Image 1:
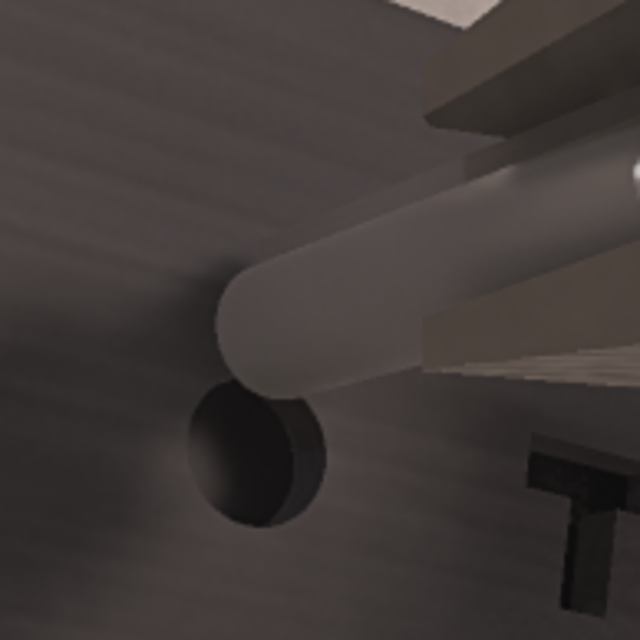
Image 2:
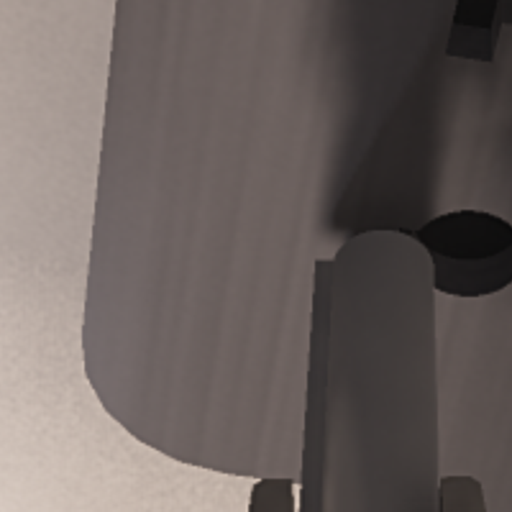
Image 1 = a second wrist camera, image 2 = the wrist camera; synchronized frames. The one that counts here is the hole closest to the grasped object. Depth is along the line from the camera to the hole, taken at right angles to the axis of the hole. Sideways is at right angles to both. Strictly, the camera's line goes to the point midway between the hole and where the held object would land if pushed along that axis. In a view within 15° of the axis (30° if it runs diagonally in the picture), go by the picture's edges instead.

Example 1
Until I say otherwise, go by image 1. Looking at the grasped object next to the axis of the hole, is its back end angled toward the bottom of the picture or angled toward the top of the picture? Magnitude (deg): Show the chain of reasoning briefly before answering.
Tip at (275, 332)
30 mm back along its center line: (591, 228)
If it were straight, that would be at (576, 210)
The difference has a component of 21.8 px toward the bottom of the picture
At about 22.99 px/mm, that's 21.8 / 22.99 = 0.9 mm
Its back end leans asin(0.9 / 30) = 2° that way, so its tip points toward the top of the picture
Answer: 2° down

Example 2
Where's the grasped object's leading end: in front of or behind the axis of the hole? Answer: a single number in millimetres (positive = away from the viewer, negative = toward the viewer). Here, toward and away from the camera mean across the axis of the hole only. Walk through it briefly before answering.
Image 1: tip at (275, 332), hole at (257, 451)
Image 2: tip at (382, 266), hole at (468, 254)
Let g be the gap along the axis, d the offset away from image 1's camera, and s the offset downward in image 1
s ≈ -5.9 mm
In image 1 it looks 2.9 mm out along the axis: 0.45 g + 0.89 d + 0.05 s = 2.9
In image 2 it looks 0.9 mm out along the axis: 0.67 g - 0.7 d - 0.24 s = 0.9
Solving: g = 2.0 mm, d = 2.6 mm
Answer: 2.6

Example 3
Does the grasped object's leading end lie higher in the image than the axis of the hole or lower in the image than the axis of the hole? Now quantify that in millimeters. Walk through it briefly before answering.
Tip at (275, 332), hole at (257, 451)
Gap along the axis ≈ 1.9 mm
Pushed straight in, it lands at (260, 338)
Its miss has a component of 105.5 px toward the top of the picture
Scale that way ≈ 17.85 px/mm
Offset = 105.5 / 17.85 = 5.9 mm
Answer: 5.9 mm higher

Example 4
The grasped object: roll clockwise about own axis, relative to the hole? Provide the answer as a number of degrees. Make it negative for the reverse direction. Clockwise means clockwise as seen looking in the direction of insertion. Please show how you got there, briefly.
Across its tip, its midline runs from (274, 253) to (275, 411)
Matched to the hole, that would run from (286, 255) to (264, 409)
So it's rolled about 10° anticlockwise
Answer: -10

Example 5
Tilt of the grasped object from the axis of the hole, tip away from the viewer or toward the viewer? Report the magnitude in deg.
1° toward
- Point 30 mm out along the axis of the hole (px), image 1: (550, 362)
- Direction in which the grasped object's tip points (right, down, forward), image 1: [-0.55, 0.03, 0.84]
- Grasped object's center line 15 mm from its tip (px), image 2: (381, 417)
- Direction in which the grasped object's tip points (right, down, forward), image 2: [0.02, -0.48, 0.88]
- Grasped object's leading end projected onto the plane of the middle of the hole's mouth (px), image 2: (383, 249)
